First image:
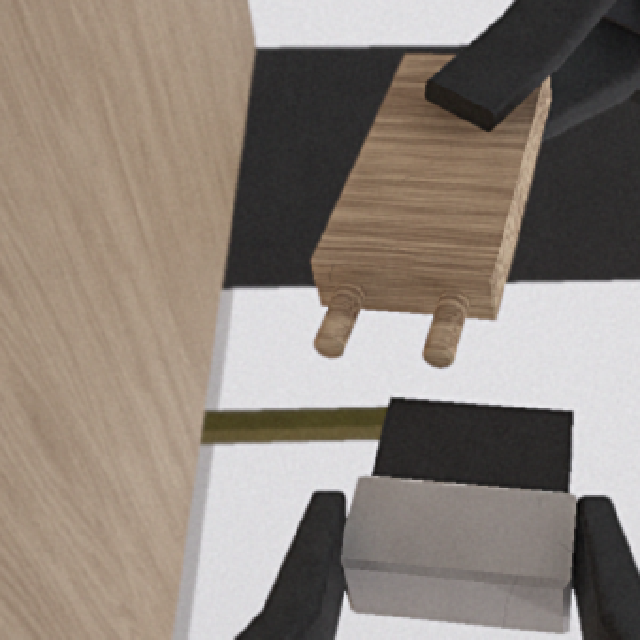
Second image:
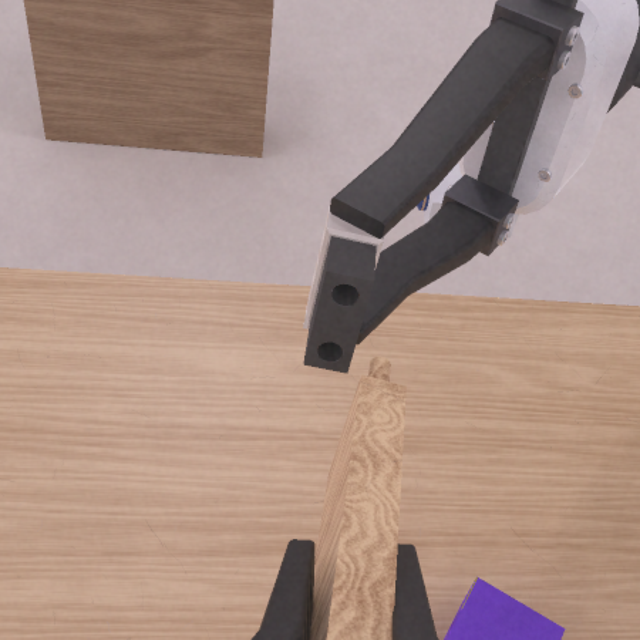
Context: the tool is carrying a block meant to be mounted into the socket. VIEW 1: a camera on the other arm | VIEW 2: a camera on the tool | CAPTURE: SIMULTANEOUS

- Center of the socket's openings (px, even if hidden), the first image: x=482, y=425
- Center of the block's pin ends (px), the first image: x=381, y=354
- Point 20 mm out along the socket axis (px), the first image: x=497, y=332
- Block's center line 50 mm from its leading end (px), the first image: x=447, y=165
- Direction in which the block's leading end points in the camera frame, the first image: [-0.19, 0.61, -0.77]
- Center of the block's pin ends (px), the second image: x=370, y=390
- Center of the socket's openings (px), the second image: x=337, y=324
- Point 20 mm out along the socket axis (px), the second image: x=331, y=380
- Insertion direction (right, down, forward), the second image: [0.05, -0.59, 0.81]
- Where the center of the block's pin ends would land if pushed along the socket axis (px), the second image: x=371, y=382
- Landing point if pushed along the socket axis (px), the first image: x=377, y=370

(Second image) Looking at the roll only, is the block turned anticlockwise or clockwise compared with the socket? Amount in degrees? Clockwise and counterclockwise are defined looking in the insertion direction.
Clockwise, 1.8°

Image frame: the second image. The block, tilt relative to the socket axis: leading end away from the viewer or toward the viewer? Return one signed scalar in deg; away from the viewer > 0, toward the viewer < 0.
3.4

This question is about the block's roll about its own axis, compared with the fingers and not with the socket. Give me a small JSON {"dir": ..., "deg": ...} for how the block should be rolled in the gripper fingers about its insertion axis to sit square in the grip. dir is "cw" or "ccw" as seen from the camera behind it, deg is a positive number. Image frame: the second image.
{"dir": "ccw", "deg": 12.8}

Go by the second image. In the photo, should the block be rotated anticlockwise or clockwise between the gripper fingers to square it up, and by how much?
It should be rotated 12.8° anticlockwise between the fingers.

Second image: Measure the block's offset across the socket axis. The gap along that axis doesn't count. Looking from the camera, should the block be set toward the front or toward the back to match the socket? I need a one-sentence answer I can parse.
It should be set toward the front.

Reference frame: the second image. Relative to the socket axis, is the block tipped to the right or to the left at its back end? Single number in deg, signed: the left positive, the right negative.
2.2

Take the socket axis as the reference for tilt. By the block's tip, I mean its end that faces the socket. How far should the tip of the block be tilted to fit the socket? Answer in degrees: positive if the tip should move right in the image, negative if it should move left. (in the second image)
-2.2°

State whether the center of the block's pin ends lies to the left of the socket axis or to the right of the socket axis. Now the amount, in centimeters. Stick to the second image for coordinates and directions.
Right, 0.95 cm

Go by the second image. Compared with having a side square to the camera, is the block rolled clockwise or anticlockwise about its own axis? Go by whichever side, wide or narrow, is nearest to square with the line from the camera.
Clockwise
